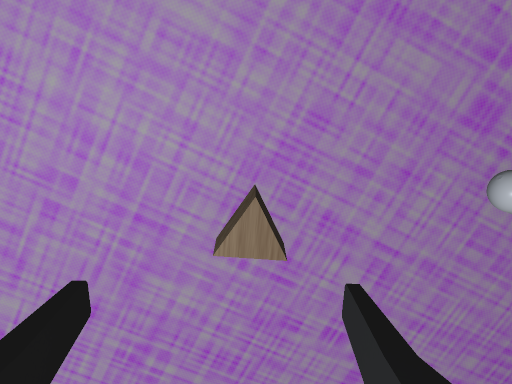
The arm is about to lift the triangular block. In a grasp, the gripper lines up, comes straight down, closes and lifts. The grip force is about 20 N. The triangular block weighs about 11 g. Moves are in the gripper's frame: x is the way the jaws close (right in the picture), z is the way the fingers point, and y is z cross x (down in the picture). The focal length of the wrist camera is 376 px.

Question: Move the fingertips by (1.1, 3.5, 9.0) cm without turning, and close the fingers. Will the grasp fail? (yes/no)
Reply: yes

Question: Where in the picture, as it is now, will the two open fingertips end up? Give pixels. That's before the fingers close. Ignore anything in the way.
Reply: (173, 262) and (320, 264)

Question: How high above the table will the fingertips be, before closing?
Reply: 0.5 cm
